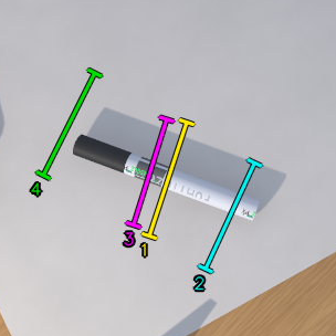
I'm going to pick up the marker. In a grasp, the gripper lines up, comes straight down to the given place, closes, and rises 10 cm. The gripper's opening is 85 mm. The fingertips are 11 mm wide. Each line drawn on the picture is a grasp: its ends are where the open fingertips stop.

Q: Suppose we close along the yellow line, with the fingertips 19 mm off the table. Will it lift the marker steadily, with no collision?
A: No
